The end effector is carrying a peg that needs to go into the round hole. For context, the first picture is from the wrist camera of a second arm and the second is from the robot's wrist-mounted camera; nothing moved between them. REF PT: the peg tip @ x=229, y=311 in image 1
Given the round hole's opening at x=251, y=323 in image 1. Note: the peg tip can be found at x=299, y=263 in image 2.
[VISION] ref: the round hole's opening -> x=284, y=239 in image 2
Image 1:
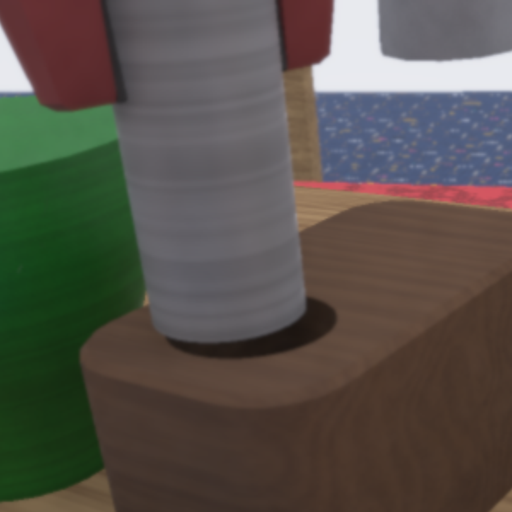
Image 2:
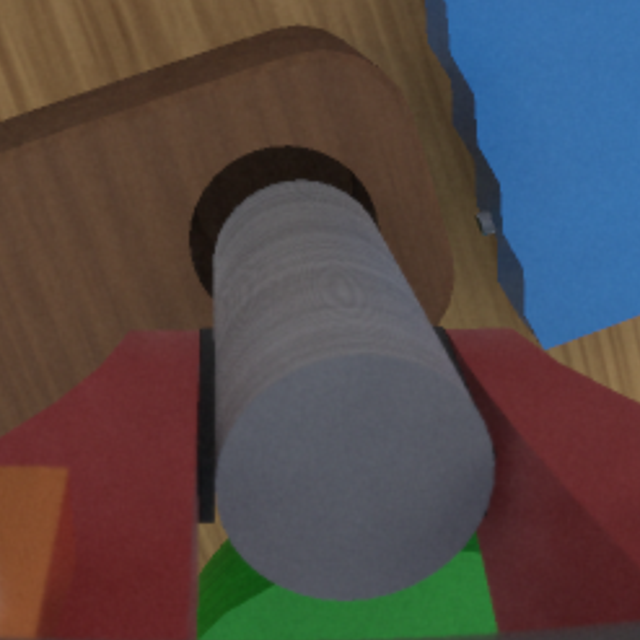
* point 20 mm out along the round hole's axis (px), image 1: x=229, y=154
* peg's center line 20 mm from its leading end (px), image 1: x=205, y=141
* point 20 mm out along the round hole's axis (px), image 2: x=299, y=298
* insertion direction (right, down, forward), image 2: [0.00, -0.25, 0.97]
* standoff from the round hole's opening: 1.4 mm
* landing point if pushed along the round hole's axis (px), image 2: x=298, y=260
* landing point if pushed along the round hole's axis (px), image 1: x=231, y=322
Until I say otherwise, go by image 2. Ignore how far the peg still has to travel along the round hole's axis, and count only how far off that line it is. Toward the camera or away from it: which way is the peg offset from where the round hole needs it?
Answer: Away
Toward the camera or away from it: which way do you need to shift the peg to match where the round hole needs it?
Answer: Toward
